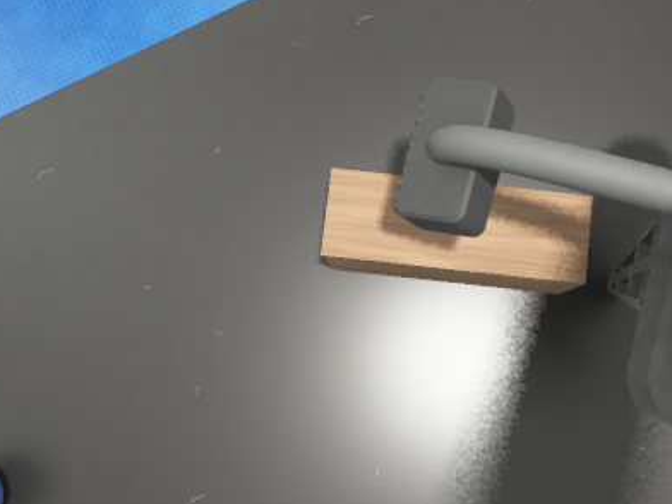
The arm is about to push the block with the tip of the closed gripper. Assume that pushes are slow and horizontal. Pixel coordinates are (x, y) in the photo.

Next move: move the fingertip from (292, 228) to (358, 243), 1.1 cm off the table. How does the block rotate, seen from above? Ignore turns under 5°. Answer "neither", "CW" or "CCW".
neither
